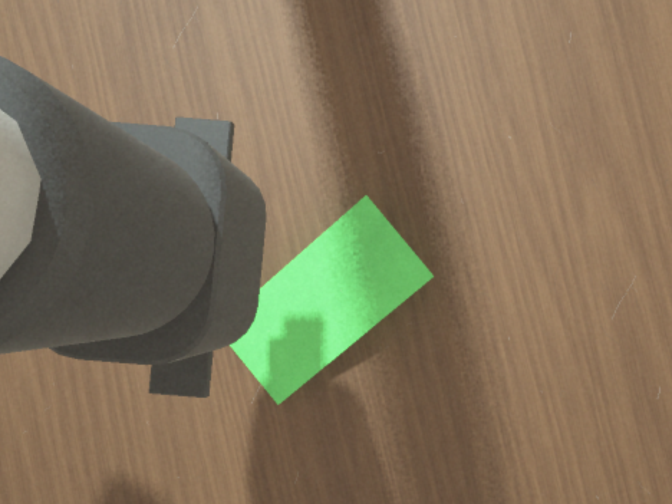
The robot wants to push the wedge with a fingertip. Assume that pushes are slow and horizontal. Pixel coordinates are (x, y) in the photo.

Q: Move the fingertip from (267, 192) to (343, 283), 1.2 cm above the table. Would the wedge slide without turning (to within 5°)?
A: Yes
